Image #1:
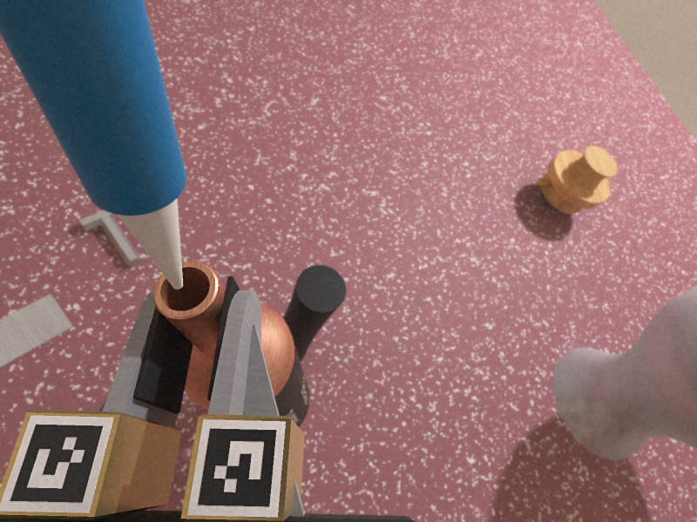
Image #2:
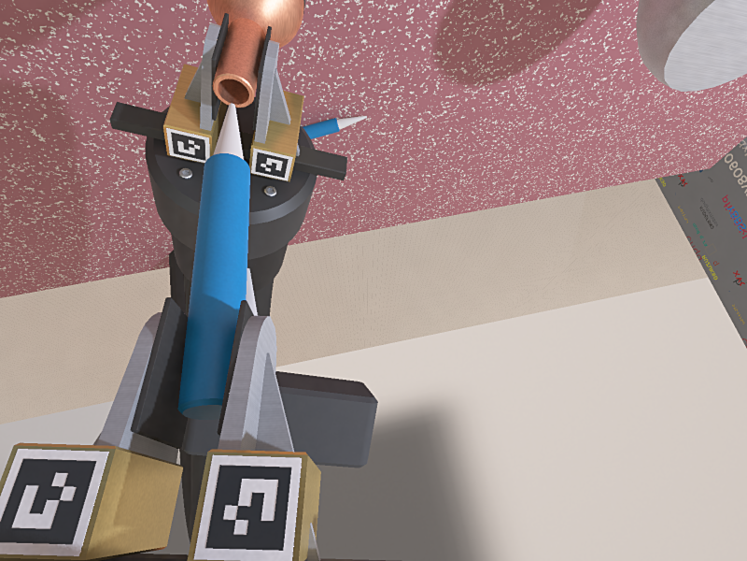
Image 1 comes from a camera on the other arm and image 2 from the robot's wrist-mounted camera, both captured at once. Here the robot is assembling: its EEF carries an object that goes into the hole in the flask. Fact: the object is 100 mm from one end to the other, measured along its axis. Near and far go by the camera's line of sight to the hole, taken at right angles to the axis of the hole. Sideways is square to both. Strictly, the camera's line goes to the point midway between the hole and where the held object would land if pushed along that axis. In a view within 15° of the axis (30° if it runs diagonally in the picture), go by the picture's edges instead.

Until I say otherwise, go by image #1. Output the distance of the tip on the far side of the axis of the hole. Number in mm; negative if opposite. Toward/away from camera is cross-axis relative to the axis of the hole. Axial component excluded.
-1.3
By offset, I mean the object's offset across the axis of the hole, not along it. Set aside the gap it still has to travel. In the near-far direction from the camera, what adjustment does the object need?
Move it farther from the camera.
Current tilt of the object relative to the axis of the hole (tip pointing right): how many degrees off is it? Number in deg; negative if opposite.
-9
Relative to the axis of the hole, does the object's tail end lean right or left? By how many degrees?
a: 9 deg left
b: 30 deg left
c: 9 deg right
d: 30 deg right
c
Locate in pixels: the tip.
(177, 285)
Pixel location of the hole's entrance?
(185, 288)
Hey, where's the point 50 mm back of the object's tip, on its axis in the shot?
(79, 29)
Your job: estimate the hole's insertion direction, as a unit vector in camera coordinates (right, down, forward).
[-0.02, 0.47, 0.88]
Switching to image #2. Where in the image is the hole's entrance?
(233, 92)
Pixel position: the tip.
(232, 105)
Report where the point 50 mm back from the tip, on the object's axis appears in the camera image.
(223, 226)
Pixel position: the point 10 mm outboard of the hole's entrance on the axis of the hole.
(228, 113)
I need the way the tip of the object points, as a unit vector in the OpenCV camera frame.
[-0.12, -0.85, 0.52]
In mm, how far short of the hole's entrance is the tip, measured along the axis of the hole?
4.8 mm
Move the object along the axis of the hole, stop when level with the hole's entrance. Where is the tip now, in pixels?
(234, 95)
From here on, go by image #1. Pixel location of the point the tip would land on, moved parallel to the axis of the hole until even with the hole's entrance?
(185, 294)
